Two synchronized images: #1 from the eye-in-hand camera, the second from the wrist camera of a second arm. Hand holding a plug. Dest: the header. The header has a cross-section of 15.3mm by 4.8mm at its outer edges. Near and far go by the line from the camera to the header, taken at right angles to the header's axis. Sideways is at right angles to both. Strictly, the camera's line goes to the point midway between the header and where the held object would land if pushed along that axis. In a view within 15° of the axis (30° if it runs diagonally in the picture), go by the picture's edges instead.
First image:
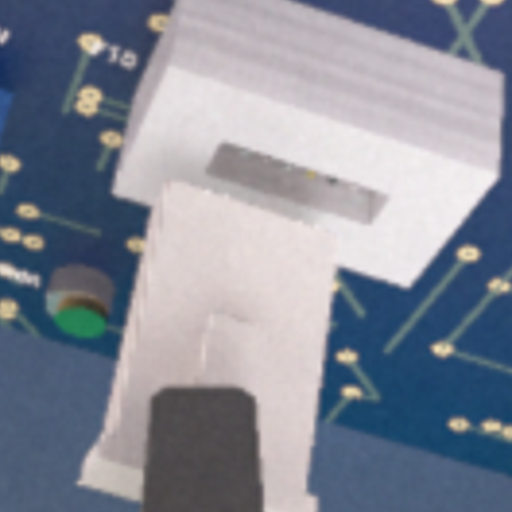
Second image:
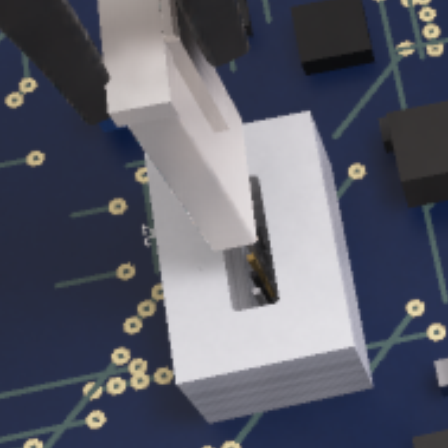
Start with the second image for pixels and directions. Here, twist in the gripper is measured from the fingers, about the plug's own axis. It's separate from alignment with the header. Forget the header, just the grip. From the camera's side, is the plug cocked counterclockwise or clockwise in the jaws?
clockwise
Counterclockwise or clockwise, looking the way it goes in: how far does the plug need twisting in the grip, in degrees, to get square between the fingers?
counterclockwise, 19 degrees
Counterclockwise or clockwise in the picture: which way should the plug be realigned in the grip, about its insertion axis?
counterclockwise
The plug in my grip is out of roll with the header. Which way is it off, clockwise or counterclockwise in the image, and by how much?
Clockwise, by 2°.
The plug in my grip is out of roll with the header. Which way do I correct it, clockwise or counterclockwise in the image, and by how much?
Counterclockwise, by 2°.
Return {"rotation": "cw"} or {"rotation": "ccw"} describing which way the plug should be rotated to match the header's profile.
{"rotation": "ccw"}
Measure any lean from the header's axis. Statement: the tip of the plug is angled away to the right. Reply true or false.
true
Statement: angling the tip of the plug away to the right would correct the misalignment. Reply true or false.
false
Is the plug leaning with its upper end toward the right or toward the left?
Its upper end is leaning toward the left.
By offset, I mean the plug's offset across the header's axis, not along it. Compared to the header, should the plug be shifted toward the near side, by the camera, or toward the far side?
Toward the near side, 3.7 mm.
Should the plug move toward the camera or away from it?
toward
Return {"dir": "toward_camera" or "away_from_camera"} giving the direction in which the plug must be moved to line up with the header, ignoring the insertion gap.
{"dir": "toward_camera"}
